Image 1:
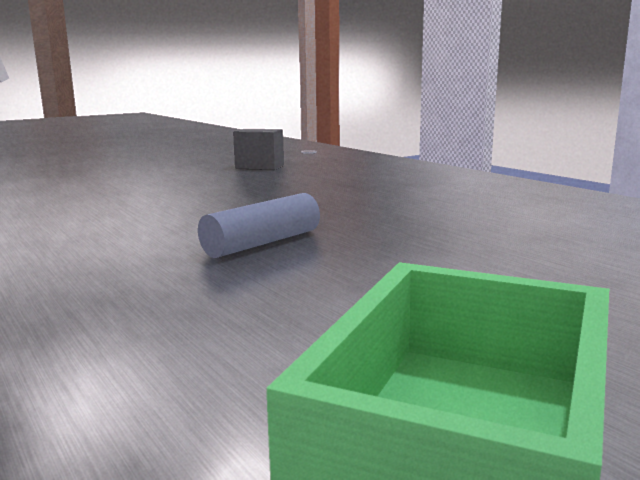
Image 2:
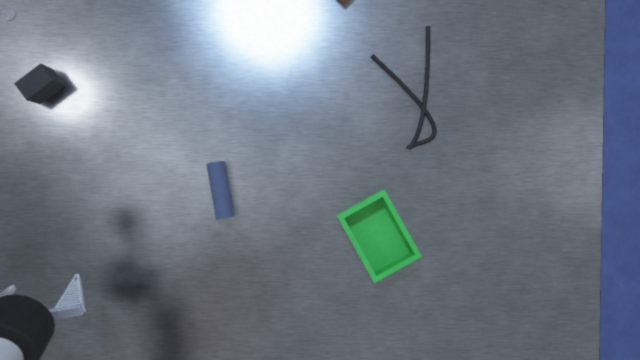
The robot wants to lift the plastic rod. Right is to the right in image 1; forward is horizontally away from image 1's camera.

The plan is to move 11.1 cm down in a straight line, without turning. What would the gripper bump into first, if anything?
The table
